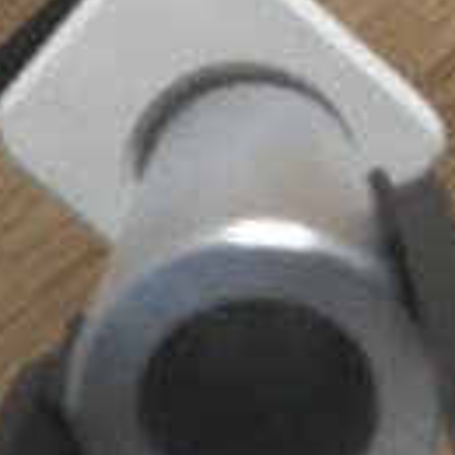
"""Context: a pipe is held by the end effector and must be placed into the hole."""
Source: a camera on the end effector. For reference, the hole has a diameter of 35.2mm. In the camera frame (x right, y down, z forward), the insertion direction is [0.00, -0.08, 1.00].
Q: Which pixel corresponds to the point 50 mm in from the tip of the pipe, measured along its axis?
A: (255, 290)
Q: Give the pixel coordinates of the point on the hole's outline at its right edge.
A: (346, 178)
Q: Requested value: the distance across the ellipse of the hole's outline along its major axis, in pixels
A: 212 px
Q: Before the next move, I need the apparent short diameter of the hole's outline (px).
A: 205 px
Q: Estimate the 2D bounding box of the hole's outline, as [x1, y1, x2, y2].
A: [135, 73, 346, 279]
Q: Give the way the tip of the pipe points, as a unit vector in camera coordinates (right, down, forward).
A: [-0.01, -0.09, 1.00]
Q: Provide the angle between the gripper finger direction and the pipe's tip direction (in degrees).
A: 7 degrees
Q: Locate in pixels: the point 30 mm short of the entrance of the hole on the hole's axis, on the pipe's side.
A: (238, 223)
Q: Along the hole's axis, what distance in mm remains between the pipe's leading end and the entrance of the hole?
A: Unclear when looking along the axis: about 6 to 27 mm. A side view would help.
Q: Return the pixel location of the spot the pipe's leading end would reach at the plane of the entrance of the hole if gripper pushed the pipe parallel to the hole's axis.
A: (253, 176)
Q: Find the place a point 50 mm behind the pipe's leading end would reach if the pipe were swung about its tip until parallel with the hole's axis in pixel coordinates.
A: (254, 286)
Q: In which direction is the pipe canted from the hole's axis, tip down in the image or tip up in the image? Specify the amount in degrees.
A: Up, 1 degree
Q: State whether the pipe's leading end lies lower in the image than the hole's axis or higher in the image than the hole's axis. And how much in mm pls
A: Higher, 0.4 mm
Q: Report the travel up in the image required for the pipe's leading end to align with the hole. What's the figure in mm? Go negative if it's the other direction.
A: -0.4
